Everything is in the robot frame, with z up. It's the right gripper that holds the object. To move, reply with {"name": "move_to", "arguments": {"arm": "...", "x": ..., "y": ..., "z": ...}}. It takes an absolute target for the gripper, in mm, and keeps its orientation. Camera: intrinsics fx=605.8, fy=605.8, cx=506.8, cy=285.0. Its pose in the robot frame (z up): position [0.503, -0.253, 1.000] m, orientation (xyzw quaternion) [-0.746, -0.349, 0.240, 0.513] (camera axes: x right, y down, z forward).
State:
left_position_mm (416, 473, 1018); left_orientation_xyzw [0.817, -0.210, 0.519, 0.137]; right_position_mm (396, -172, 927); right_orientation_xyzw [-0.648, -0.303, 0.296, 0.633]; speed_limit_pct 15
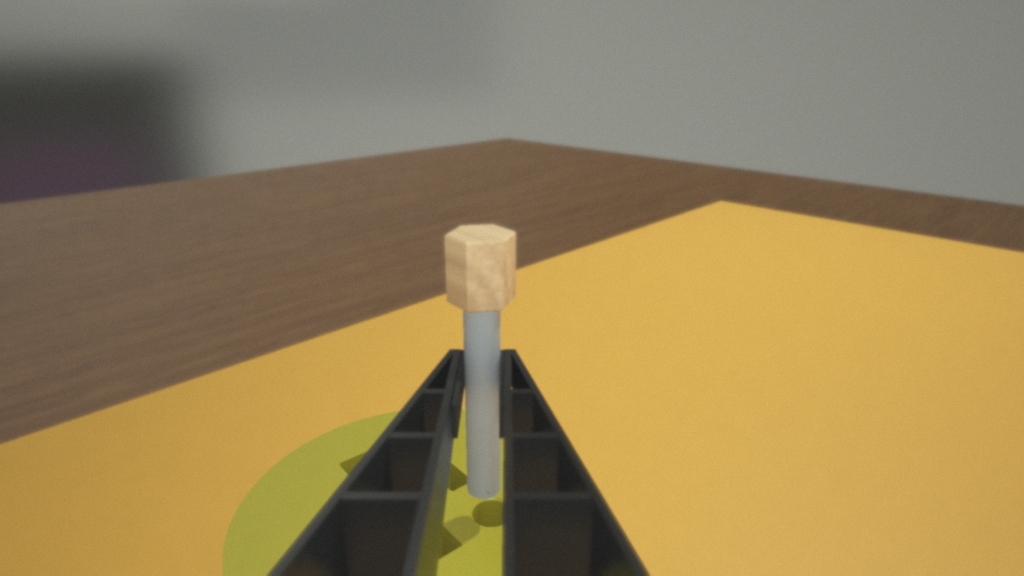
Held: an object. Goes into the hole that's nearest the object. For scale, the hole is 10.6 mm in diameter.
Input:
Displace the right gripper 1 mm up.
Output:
{"name": "move_to", "arguments": {"arm": "right", "x": 396, "y": -172, "z": 928}}
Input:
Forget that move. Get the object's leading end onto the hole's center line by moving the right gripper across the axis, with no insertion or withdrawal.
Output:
{"name": "move_to", "arguments": {"arm": "right", "x": 395, "y": -169, "z": 927}}
